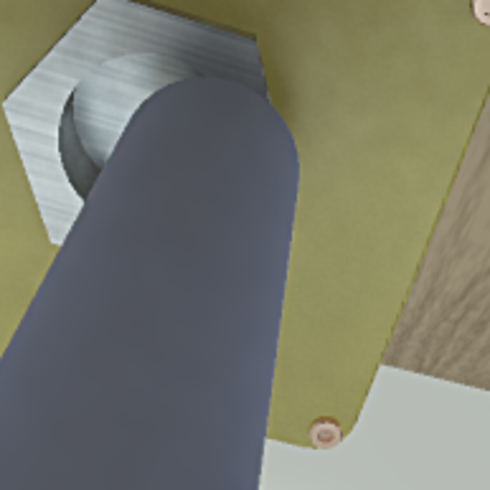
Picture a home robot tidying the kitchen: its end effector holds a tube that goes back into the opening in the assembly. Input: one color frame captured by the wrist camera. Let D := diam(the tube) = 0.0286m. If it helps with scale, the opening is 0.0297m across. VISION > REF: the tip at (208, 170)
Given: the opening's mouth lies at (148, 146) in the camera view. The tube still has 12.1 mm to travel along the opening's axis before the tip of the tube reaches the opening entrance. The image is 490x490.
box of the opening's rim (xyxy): [58, 53, 237, 232]
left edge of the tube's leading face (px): (118, 149)
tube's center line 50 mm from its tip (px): (164, 309)
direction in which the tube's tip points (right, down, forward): [0.07, -0.57, 0.82]
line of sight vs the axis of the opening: 18°
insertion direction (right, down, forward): [0.00, -0.57, 0.82]
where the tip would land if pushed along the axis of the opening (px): (210, 146)
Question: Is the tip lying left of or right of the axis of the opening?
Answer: right
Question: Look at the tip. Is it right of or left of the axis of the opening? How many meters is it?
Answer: right, 0.0101 m
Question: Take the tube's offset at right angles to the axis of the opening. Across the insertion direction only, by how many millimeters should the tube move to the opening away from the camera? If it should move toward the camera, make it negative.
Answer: +2.2 mm
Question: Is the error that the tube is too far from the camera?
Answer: No
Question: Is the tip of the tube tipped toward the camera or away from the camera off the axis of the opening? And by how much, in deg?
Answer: toward, 1°
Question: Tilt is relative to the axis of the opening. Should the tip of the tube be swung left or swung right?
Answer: It should be swung left.
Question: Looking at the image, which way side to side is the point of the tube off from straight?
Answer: Right
